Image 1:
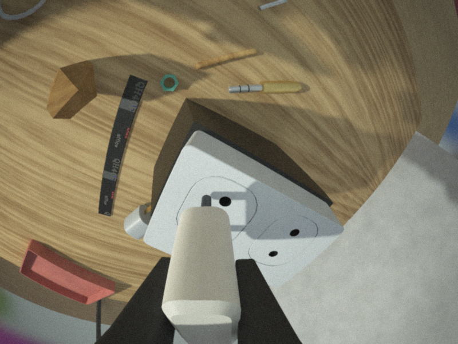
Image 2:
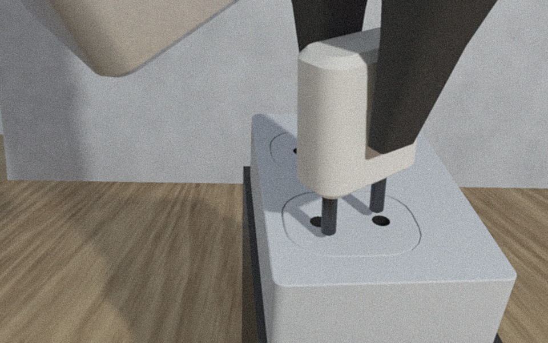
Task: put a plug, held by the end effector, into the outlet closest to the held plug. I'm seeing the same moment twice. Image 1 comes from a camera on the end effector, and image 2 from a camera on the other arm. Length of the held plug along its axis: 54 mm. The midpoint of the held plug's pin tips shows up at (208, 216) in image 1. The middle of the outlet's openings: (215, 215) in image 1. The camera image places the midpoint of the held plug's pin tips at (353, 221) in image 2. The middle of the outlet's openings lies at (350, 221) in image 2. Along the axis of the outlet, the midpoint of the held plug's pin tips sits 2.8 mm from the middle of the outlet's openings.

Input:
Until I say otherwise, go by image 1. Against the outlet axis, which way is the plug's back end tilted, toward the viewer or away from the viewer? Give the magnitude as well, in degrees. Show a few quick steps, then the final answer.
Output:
Tip at (208, 216)
50 mm back along its center line: (206, 323)
If it were straight, that would be at (195, 324)
The difference has a component of 2.1 px toward the viewer
At about 1.03 px/mm, that's 2.1 / 1.03 = 2.0 mm
Its back end leans asin(2.0 / 50) = 2° that way, so its tip points away from the viewer
=> toward, 2 degrees

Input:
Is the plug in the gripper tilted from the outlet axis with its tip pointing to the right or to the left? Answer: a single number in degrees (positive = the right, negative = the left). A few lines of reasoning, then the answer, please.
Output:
Tip at (208, 216)
50 mm back along its center line: (206, 323)
If it were straight, that would be at (195, 324)
The difference has a component of 10.5 px to the right
At about 3.72 px/mm, that's 10.5 / 3.72 = 2.8 mm
Its back end leans asin(2.8 / 50) = 3° that way, so its tip points to the left
=> -3

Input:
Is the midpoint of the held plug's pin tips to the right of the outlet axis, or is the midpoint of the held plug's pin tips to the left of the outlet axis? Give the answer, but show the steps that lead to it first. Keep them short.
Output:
Tip at (208, 216), outlet at (215, 215)
Gap along the axis ≈ 2.8 mm
Pushed straight in, it lands at (208, 212)
Its miss has a component of 7.1 px to the left
Scale that way ≈ 2.12 px/mm
Offset = 7.1 / 2.12 = 3.3 mm
=> left

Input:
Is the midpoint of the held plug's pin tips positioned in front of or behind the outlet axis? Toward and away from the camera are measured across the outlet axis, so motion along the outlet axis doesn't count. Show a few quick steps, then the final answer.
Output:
Image 1: tip at (208, 216), outlet at (215, 215)
Image 2: tip at (353, 221), outlet at (350, 221)
Let g be the gap along the axis, d the offset away from image 1's camera, and s the offset to the right in image 1
s ≈ -3.3 mm
In image 1 it looks 0.4 mm out along the axis: 0.63 g + 0.78 d + 0.02 s = 0.4
In image 2 it looks 0.8 mm across the axis (right is positive): 0.77 d - 0.63 s = 0.8
Solving: g = 2.8 mm, d = -1.7 mm
=> in front

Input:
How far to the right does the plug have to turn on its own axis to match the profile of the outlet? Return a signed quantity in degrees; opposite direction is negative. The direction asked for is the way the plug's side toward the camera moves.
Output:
31

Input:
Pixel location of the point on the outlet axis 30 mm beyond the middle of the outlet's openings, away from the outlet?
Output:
(211, 267)

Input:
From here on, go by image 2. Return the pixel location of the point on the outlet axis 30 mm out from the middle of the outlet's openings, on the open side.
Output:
(363, 132)

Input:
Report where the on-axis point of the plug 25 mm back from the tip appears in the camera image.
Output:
(358, 144)

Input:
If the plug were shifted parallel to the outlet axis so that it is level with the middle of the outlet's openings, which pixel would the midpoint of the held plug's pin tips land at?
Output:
(351, 228)
